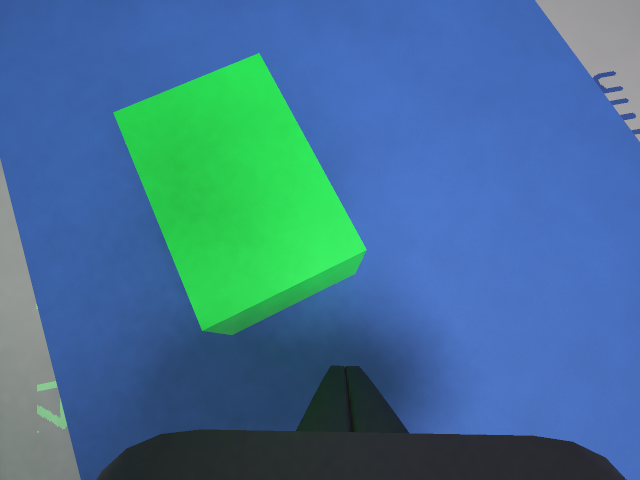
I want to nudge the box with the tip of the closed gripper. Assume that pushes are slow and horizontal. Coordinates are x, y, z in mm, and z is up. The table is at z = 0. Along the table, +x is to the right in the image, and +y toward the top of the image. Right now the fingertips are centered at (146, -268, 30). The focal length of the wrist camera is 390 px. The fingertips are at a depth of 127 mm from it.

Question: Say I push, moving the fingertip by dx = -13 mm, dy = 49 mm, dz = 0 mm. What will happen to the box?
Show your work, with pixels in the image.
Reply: The push goes from (344, 370) to (306, 225).
In the image, it goes mostly up.
The center of mass is at (245, 200). Projected to the push's height, it's at (240, 191).
The push's line passes right of the center of mass.
Pushing up, right of the center of mass, turns it counterclockwise.
Answer: It slides, and turns counterclockwise by about 10° (seen from above).

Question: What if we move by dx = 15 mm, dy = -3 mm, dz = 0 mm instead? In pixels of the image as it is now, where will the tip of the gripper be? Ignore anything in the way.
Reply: (391, 380)
